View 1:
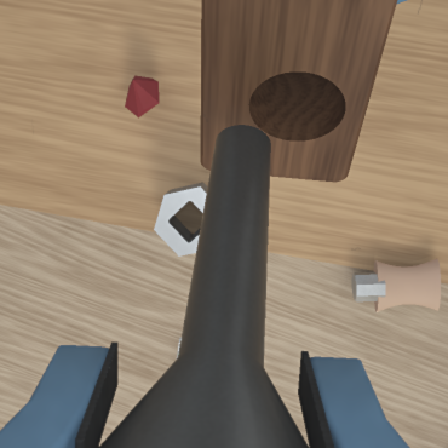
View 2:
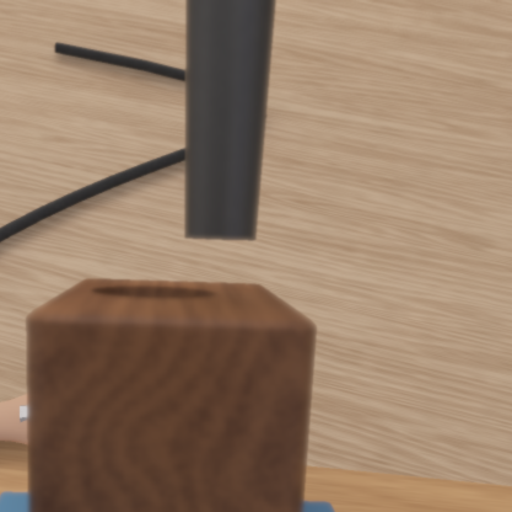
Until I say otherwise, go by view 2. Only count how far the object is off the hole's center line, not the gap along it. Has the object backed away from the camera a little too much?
Yes
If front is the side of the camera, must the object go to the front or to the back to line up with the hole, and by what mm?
To the front, 3 mm.
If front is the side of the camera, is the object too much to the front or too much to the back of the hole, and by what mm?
Too much to the back, 3 mm.
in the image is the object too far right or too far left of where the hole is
too far right
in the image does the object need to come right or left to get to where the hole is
left
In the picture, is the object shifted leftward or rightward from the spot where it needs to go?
It's shifted rightward.
